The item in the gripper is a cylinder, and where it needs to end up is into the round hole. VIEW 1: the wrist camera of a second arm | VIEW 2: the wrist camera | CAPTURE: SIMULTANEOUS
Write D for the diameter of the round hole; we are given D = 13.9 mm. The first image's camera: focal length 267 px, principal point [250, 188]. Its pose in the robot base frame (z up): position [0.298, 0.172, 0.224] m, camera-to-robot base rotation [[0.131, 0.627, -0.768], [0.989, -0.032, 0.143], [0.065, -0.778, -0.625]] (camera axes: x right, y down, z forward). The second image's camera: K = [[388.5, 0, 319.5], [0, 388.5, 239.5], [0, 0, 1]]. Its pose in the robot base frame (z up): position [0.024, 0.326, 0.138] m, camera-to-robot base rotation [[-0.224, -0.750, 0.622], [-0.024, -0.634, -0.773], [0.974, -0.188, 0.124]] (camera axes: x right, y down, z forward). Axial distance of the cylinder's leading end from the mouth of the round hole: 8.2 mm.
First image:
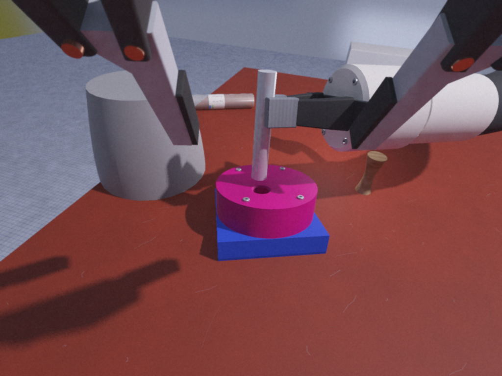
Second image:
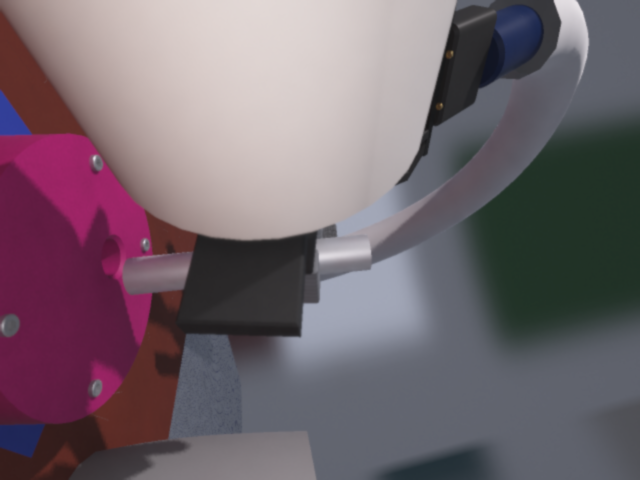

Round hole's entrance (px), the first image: [261, 189]
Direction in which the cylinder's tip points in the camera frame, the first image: [-0.05, 0.85, 0.53]
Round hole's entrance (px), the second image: [114, 257]
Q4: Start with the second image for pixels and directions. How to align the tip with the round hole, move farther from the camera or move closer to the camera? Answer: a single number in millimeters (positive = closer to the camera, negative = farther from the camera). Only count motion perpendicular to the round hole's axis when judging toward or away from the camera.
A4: -4
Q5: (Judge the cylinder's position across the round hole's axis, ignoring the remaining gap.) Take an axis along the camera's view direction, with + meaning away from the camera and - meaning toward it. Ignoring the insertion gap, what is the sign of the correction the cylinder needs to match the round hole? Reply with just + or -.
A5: +
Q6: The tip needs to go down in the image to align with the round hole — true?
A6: No
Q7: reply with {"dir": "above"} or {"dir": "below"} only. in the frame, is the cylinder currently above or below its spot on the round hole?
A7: {"dir": "below"}
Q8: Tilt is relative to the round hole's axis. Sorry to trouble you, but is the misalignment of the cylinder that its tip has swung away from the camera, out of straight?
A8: No
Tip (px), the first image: [258, 176]
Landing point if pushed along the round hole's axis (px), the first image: [258, 185]
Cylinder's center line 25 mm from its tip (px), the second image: [202, 269]
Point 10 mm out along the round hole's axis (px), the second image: [141, 256]
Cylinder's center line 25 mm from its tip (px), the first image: [261, 150]
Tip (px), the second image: [131, 276]
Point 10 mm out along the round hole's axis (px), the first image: [261, 178]
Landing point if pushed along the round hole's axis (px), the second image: [108, 277]
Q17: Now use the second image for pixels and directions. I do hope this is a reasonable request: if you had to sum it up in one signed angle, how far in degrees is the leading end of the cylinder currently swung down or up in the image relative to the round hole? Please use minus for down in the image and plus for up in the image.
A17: -4°
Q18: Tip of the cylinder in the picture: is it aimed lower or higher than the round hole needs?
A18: lower
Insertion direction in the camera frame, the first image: [-0.04, 0.89, 0.45]
